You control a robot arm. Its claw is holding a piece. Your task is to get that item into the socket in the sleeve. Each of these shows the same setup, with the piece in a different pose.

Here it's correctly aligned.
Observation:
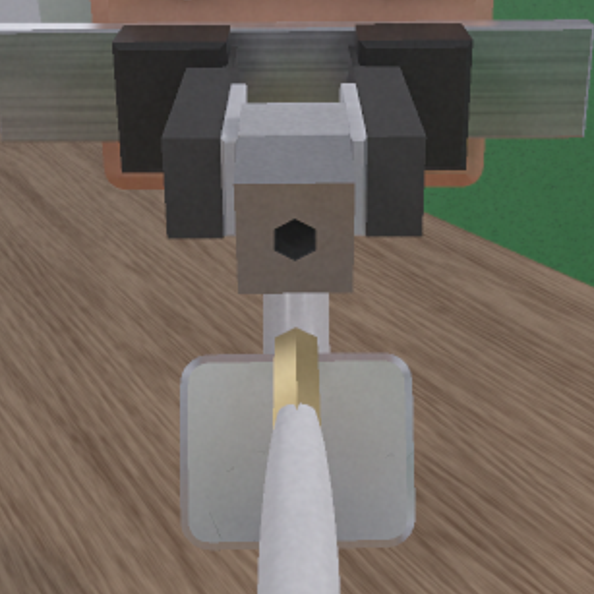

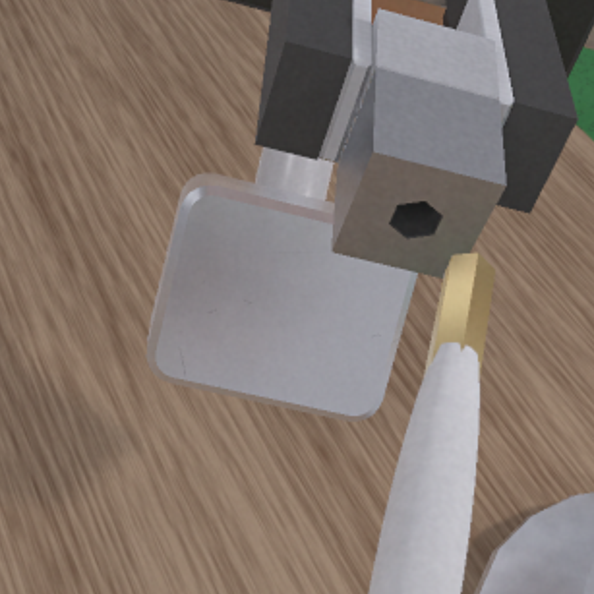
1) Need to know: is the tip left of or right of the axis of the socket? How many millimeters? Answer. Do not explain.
right, 5 mm

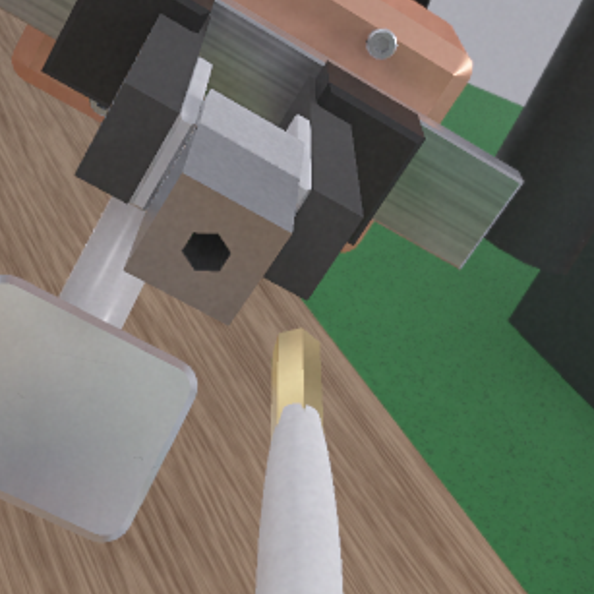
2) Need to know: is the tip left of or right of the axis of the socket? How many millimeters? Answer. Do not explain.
right, 11 mm

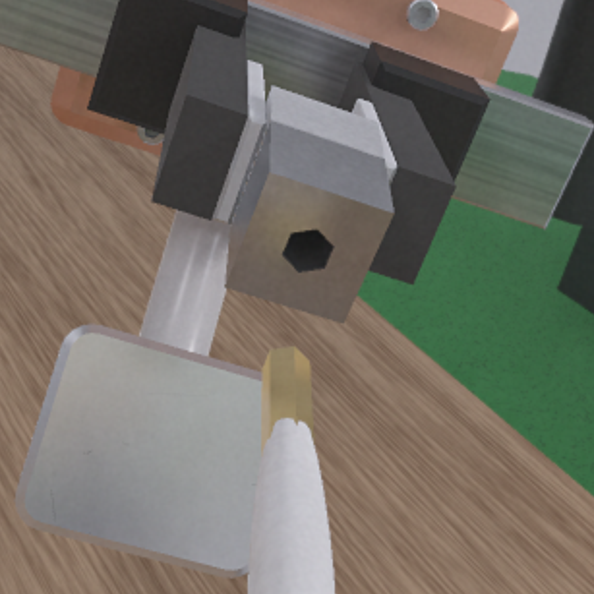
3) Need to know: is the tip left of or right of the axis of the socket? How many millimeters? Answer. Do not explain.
left, 2 mm

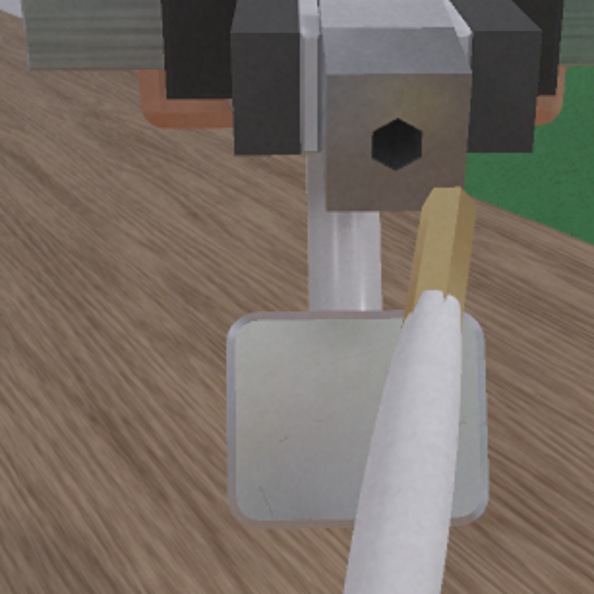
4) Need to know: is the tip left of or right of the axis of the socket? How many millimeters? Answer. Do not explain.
right, 3 mm

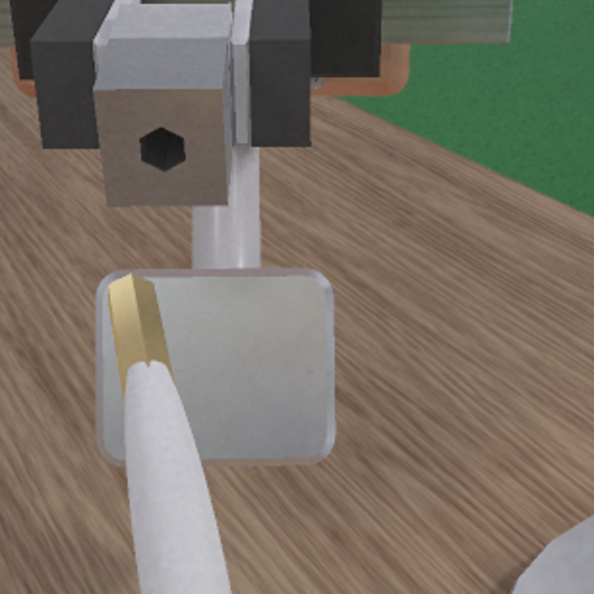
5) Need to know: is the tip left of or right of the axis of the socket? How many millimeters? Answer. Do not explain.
0 mm

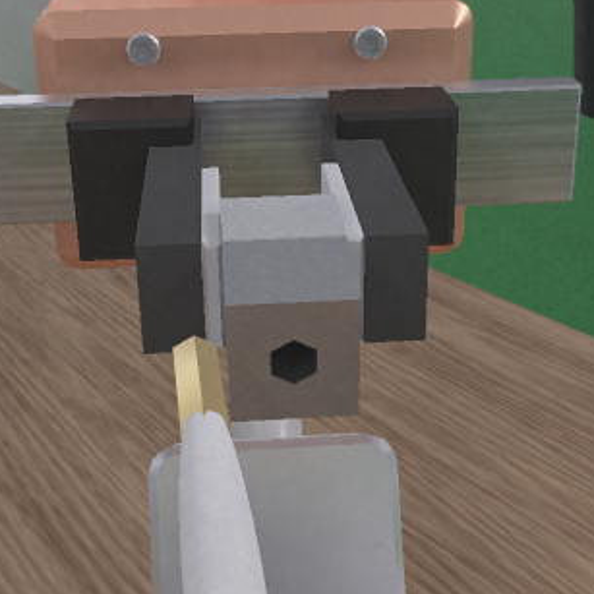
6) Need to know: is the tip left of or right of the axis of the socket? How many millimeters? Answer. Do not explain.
left, 10 mm

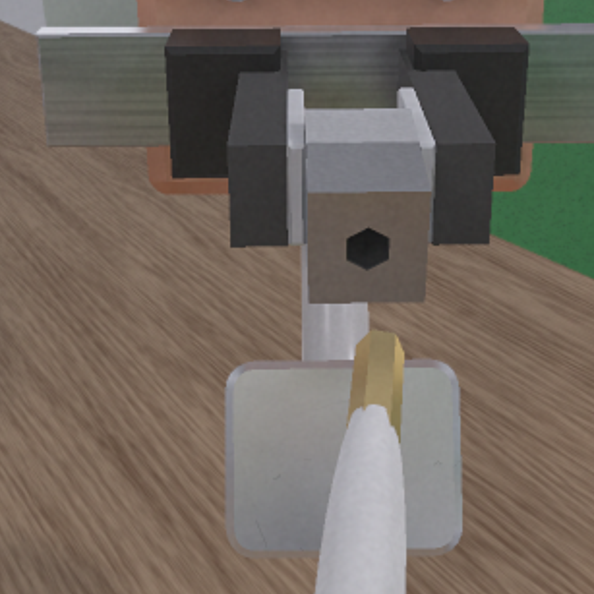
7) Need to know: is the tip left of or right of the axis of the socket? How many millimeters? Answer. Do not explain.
0 mm
